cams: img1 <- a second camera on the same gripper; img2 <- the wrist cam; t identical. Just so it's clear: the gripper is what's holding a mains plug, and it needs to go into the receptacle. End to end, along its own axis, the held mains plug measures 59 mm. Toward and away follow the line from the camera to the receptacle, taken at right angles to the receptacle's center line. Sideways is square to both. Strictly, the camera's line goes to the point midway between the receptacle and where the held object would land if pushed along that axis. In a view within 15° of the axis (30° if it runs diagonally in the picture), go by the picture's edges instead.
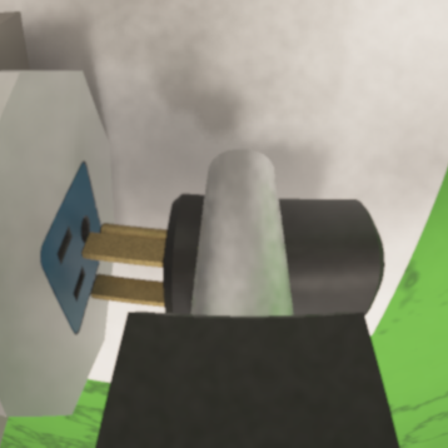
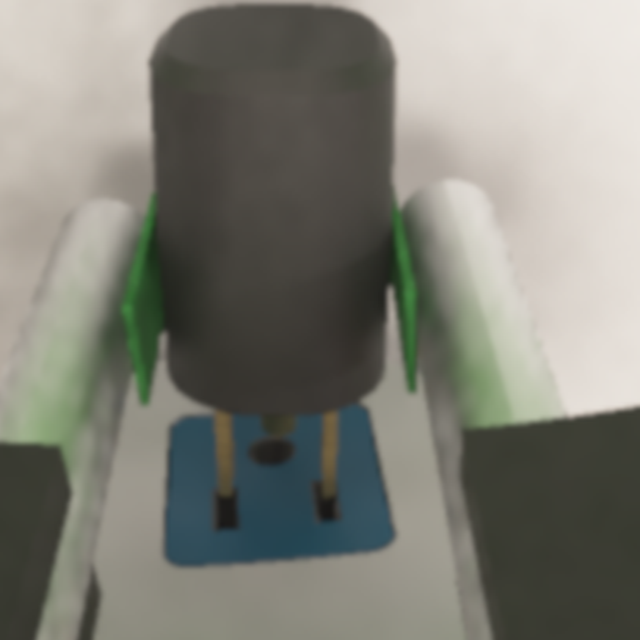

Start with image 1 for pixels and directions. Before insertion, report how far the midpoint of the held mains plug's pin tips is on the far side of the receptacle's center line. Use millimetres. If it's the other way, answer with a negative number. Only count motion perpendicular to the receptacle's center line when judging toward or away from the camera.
1.2
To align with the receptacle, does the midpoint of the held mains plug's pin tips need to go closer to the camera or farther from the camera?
Closer
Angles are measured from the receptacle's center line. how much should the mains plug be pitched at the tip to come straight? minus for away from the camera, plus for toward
-3°
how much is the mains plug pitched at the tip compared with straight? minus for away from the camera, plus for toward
+3°
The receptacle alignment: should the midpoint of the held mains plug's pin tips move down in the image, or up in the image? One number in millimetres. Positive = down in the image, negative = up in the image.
0.0
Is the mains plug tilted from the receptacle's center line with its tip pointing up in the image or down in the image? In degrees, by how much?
Up, 3°
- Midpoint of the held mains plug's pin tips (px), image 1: (95, 249)
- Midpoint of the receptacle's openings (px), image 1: (78, 248)
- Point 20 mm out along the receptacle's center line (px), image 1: (168, 254)
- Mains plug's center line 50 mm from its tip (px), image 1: (324, 262)
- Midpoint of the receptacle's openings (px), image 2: (273, 479)
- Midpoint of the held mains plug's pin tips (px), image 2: (278, 456)
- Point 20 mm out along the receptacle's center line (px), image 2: (260, 363)
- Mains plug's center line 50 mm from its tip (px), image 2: (273, 112)
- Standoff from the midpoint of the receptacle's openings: 3.5 mm
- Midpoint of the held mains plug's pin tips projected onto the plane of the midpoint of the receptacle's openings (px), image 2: (280, 474)
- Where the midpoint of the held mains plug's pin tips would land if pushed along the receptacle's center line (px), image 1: (80, 248)
